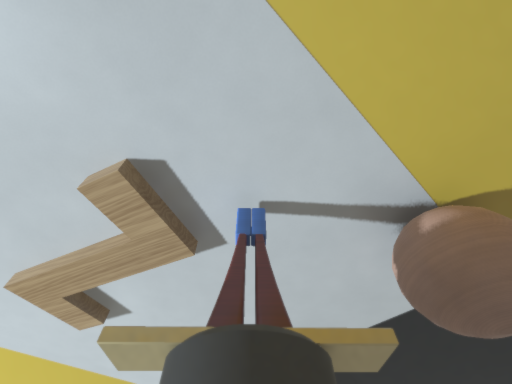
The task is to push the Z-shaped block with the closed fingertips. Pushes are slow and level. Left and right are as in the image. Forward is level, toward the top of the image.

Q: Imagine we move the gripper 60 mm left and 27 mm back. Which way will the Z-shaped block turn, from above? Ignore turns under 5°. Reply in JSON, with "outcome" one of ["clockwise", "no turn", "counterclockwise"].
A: {"outcome": "no turn"}

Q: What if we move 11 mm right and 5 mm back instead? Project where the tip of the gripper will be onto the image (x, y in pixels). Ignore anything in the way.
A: (269, 219)
